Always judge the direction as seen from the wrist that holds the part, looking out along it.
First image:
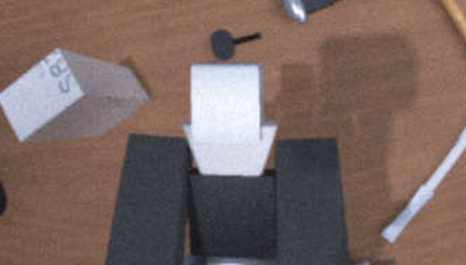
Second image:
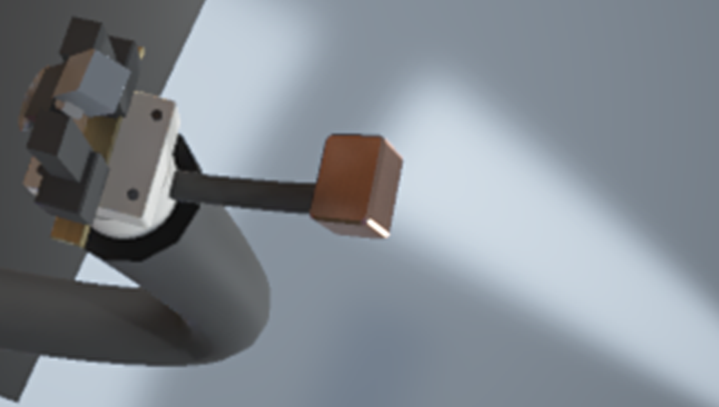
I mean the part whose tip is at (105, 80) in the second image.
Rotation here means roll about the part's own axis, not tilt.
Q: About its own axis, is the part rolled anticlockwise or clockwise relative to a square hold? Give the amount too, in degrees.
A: Anticlockwise, 4.2 deg
